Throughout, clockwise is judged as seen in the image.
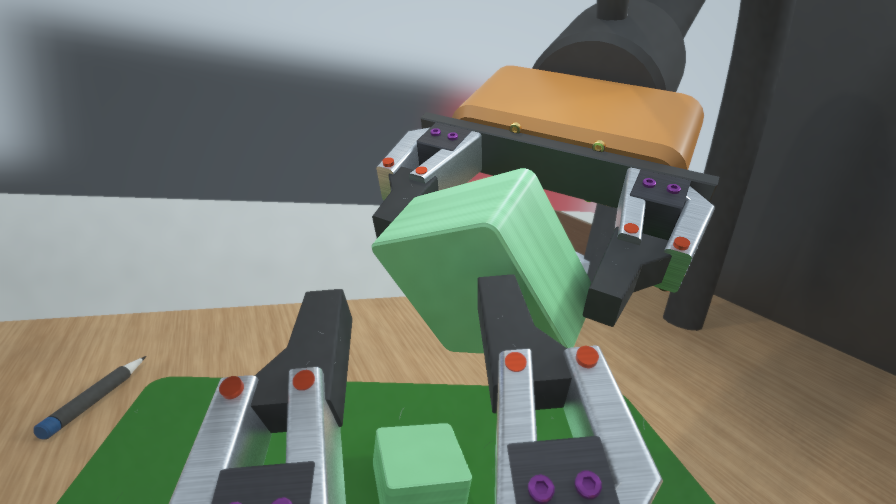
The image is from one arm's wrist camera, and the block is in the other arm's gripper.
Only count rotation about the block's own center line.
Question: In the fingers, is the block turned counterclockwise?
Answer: Yes
